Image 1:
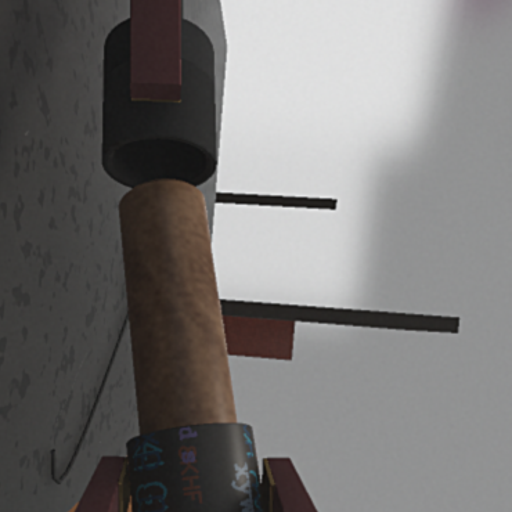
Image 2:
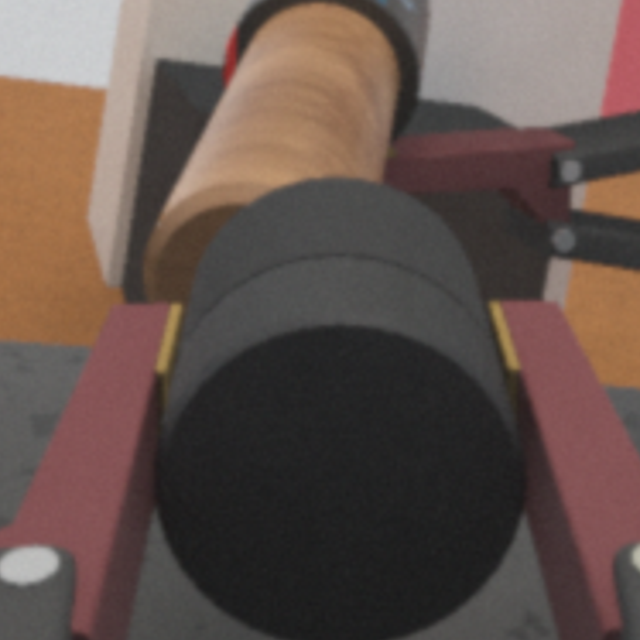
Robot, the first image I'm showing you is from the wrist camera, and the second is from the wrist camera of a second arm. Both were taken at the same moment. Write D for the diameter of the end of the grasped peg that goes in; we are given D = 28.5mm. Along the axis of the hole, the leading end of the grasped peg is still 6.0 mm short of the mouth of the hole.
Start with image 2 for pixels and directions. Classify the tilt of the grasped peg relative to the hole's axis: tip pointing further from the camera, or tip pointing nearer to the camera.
further
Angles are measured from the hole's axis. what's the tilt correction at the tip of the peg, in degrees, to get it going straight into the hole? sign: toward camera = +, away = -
+6°
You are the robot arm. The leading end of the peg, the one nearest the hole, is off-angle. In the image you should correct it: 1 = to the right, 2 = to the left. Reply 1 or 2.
1
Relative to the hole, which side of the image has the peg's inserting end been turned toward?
Left
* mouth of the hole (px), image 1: [159, 167]
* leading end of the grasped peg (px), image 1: [161, 200]
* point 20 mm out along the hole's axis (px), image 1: [160, 227]
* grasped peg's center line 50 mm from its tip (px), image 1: [178, 344]
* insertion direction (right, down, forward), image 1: [-0.02, -0.98, 0.18]
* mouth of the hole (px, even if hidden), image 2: [334, 312]
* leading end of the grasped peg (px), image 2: [248, 289]
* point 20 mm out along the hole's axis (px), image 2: [332, 250]
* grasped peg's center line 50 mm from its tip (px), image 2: [300, 137]
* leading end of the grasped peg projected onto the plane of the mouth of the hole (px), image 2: [245, 309]
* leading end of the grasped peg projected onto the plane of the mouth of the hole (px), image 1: [161, 183]
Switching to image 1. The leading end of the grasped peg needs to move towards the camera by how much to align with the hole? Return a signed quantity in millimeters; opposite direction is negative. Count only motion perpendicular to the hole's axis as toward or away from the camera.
+11.0
